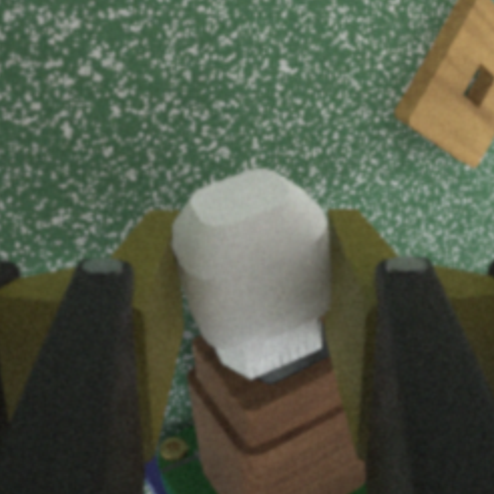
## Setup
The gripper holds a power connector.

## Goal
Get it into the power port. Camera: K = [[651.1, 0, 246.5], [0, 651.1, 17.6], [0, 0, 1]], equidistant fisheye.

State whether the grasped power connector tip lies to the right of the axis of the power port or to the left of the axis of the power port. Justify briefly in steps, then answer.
Tip at x=270, y=338, power port at x=281, y=345
Gap along the axis ≈ 7.3 mm
Pushed straight in, it lands at x=271, y=365
Its miss has a component of 11.0 px to the left
Scale that way ≈ 5.55 px/mm
Offset = 11.0 / 5.55 = 2.0 mm
So: Left

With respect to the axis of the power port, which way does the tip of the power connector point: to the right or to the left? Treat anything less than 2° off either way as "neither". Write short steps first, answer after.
Tip at x=270, y=338
30 mm back along its center line: x=242, y=207
If it were straight, that would be at x=264, y=198
The difference has a component of 22.3 px to the left
At about 6.9 px/mm, that's 22.3 / 6.9 = 3.2 mm
Its back end leans asin(3.2 / 30) = 6° that way, so its tip points to the right
So: Right

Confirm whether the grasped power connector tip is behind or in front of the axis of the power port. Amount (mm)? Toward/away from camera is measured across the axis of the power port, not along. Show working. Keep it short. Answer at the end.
Tip at x=270, y=338, power port at x=281, y=345
Gap along the axis ≈ 7.3 mm
Pushed straight in, it lands at x=271, y=365
Its miss has a component of 19.4 px toward the viewer
Scale that way ≈ 3.94 px/mm
Offset = 19.4 / 3.94 = 4.9 mm
So: In front, 4.9 mm

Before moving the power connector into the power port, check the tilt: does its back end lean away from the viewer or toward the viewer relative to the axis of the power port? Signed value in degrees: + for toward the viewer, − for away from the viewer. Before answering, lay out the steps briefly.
Tip at x=270, y=338
30 mm back along its center line: x=242, y=207
If it were straight, that would be at x=264, y=198
The difference has a component of 7.1 px toward the viewer
At about 3.87 px/mm, that's 7.1 / 3.87 = 1.8 mm
Its back end leans asin(1.8 / 30) = 3° that way, so its tip points away from the viewer
So: 3

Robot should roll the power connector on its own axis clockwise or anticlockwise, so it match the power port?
anticlockwise

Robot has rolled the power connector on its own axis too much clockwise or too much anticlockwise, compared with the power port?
clockwise

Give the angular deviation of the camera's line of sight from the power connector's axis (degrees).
40°

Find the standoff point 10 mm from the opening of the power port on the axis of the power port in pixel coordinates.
x=280, y=308

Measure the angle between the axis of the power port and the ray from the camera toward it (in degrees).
43°

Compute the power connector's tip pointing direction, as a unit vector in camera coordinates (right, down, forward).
[0.15, 0.92, 0.37]

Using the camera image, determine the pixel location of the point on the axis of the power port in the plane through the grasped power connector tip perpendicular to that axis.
x=280, y=319
